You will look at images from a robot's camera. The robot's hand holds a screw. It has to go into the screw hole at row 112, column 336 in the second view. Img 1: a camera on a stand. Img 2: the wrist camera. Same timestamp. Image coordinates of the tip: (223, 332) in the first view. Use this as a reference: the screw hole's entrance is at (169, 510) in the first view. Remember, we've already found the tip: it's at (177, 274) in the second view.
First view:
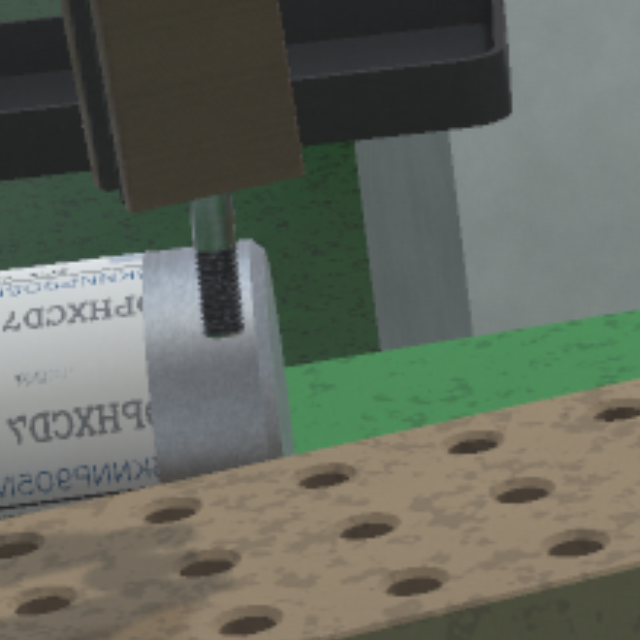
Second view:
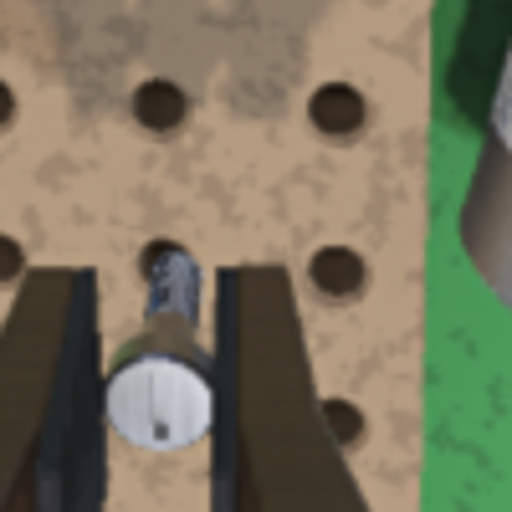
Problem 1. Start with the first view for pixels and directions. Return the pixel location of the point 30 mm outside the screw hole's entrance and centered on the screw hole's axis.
(140, 307)
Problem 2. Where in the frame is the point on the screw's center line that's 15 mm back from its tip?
(213, 225)
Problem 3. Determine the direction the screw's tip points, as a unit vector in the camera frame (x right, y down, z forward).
[0.08, 0.99, 0.14]
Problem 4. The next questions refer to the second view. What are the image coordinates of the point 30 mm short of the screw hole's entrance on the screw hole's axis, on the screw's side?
(329, 218)
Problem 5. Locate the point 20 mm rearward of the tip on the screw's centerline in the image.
(163, 377)
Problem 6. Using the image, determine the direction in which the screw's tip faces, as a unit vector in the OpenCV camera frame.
[0.12, -0.35, 0.93]
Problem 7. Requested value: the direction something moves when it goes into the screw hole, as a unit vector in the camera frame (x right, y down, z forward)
[0.16, -0.31, 0.94]
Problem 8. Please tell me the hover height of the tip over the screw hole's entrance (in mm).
29 mm
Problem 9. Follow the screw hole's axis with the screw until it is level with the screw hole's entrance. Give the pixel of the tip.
(205, 166)
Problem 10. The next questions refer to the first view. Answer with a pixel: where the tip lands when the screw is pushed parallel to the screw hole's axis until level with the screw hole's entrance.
(251, 535)
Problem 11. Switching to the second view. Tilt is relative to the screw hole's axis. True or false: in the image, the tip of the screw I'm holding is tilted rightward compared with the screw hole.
False
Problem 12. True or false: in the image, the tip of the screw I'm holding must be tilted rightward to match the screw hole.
True
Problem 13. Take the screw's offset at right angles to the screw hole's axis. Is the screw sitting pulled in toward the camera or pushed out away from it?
Pushed out away from the camera, 10 mm.
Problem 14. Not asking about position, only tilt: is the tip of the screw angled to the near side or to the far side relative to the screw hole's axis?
Near side
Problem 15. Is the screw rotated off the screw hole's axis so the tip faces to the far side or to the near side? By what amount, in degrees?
Near side, 2°
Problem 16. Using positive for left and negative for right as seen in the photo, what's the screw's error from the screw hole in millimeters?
+15 mm
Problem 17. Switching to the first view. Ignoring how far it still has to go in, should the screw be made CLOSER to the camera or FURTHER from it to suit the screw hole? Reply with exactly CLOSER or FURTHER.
FURTHER
